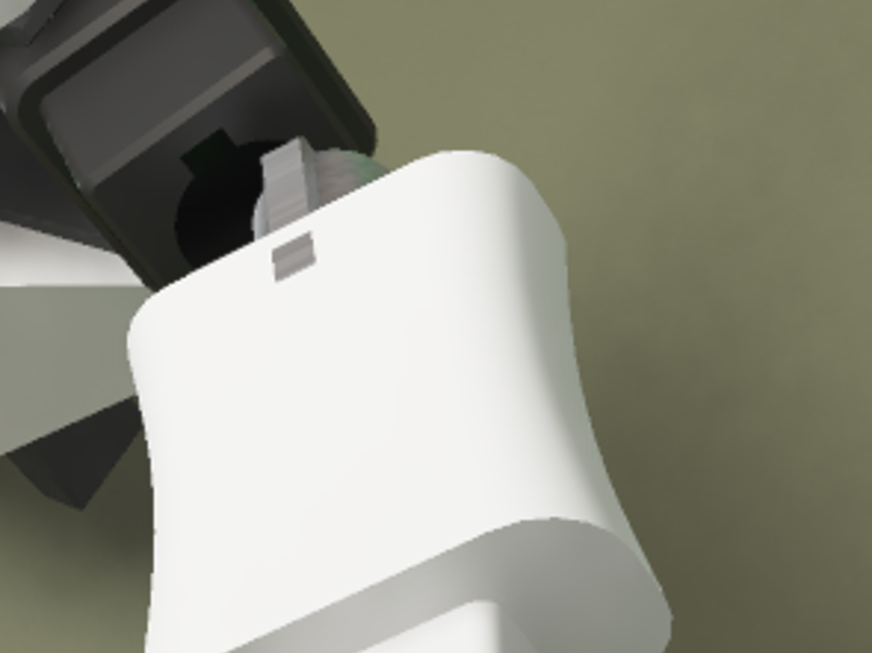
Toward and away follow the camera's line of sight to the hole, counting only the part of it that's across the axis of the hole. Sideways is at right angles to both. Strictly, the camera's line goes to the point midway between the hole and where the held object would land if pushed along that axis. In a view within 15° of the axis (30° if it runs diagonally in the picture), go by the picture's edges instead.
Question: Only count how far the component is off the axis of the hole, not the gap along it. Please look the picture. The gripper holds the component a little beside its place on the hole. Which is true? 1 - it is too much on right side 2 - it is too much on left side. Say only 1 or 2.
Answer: 1
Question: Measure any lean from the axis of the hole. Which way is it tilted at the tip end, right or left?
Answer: right
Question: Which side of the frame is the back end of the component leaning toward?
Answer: Left
